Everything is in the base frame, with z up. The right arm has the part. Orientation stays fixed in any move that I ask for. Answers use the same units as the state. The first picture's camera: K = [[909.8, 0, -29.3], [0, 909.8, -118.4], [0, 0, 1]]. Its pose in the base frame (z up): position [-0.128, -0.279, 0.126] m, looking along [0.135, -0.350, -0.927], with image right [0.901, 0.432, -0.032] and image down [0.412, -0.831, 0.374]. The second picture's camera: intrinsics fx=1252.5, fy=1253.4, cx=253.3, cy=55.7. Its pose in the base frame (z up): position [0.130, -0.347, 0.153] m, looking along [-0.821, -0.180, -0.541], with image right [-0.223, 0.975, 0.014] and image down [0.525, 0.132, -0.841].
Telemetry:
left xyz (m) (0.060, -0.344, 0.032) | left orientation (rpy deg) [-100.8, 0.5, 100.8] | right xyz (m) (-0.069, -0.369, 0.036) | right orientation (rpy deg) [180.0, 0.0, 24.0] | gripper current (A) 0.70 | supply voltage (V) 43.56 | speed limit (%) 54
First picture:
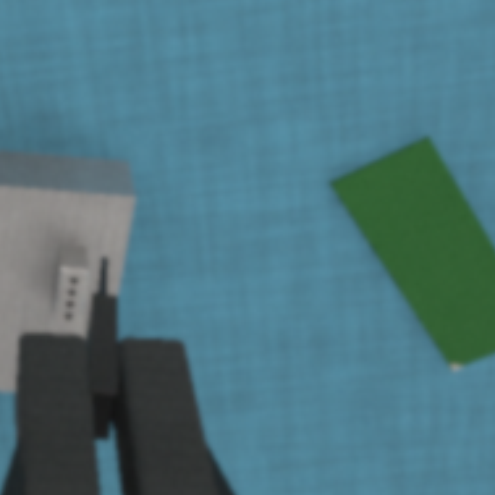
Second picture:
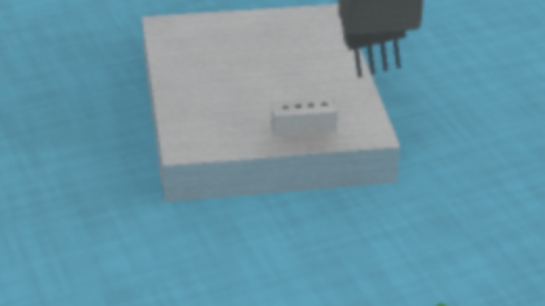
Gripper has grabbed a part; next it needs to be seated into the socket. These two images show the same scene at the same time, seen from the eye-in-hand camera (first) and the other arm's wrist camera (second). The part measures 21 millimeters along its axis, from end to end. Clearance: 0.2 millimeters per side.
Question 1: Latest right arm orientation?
[180.0, 0.0, 24.0]
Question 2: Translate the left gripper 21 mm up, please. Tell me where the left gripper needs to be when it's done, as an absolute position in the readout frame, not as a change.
(0.060, -0.344, 0.053)
